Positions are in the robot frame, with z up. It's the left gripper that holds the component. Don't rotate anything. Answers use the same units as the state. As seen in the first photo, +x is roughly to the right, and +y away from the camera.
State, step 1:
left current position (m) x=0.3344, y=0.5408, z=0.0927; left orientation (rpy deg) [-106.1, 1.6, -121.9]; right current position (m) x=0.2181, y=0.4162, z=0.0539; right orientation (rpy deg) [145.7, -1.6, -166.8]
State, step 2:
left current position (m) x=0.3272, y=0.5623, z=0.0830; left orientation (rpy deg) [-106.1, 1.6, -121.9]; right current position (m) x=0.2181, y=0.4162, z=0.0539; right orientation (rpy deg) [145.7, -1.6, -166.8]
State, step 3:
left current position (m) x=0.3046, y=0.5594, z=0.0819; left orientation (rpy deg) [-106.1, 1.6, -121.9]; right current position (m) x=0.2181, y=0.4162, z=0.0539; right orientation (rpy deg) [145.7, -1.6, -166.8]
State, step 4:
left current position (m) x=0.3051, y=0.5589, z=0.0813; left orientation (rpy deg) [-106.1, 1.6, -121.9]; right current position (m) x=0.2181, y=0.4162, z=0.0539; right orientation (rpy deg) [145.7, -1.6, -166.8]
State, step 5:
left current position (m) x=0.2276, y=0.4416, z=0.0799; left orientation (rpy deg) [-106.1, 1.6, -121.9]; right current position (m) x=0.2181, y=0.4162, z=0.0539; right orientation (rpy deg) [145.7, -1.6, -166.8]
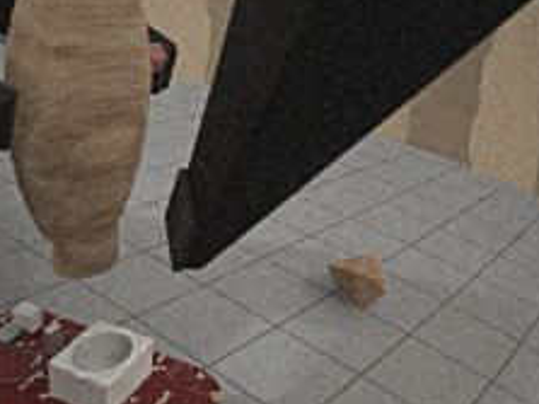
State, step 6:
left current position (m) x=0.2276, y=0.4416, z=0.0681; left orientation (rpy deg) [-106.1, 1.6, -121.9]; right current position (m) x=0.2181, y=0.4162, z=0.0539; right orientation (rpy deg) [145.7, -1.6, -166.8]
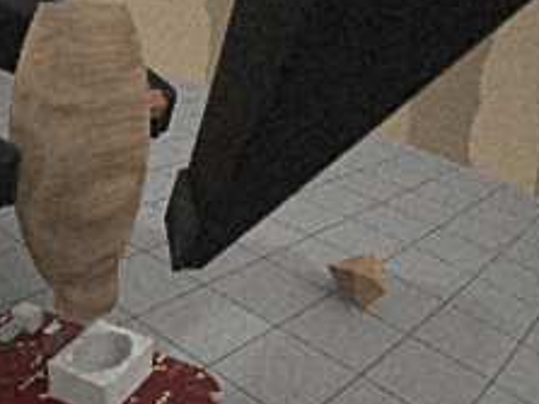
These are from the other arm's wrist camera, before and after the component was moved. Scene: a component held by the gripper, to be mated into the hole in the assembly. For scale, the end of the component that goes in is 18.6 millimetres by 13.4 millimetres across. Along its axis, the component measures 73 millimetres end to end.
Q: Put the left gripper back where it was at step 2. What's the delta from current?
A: x=0.0996, y=0.1207, z=0.0149
